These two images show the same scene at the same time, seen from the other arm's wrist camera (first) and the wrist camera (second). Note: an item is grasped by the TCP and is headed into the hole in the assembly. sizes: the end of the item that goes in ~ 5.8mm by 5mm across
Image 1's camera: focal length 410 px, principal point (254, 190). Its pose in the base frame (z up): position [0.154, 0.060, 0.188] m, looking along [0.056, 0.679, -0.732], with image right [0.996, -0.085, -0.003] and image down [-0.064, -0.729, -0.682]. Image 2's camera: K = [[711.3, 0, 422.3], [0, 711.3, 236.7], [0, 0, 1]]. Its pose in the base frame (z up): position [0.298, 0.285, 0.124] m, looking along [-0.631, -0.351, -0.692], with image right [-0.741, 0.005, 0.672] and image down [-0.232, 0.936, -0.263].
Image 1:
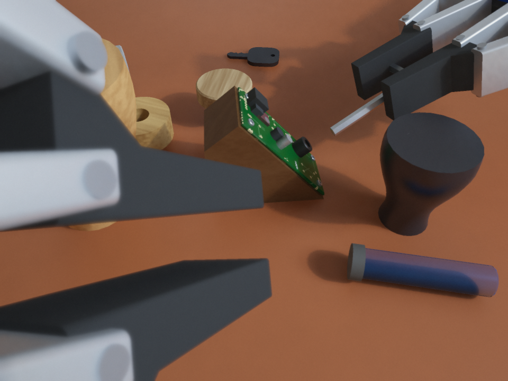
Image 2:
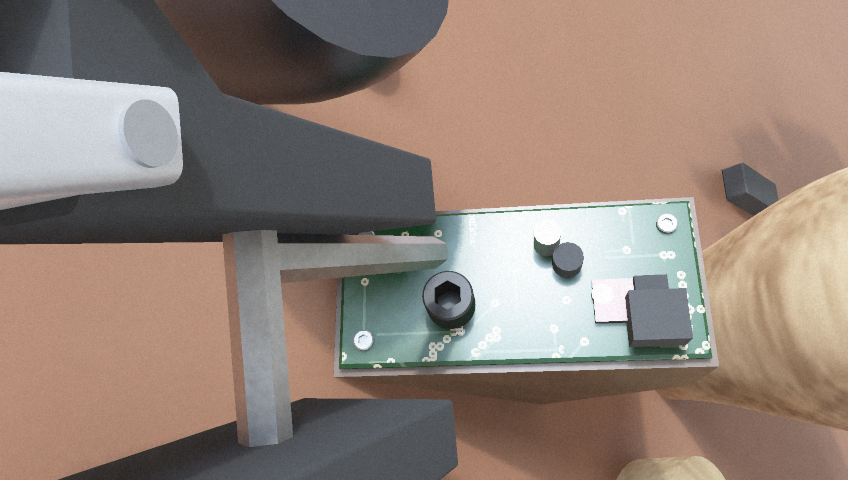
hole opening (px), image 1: (307, 143)
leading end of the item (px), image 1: (332, 132)
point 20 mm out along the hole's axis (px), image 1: (335, 124)
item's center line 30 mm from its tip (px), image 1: (375, 103)
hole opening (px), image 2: (447, 294)
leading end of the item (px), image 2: (435, 252)
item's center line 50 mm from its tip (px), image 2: (280, 258)
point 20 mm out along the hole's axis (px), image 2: (436, 263)
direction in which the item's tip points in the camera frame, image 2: [0.37, 0.01, 0.93]
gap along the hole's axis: 0.017 m
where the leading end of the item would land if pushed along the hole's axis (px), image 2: (444, 279)
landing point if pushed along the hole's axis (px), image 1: (309, 147)
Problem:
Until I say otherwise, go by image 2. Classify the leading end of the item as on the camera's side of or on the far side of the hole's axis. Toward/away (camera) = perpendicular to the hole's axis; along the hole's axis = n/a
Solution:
far side
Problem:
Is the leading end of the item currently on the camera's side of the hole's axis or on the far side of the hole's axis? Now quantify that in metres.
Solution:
far side, 0.003 m
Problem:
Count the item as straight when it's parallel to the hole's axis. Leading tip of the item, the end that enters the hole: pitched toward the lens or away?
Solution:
Away
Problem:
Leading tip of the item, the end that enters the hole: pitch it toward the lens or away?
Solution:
Toward the lens
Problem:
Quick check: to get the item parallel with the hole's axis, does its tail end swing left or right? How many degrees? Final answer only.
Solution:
right, 20°
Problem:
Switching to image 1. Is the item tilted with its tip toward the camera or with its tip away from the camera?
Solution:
It's tilted 24° with its tip toward the camera.
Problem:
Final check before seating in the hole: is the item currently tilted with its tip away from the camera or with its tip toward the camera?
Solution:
It is tilted with its tip 24° toward the camera.
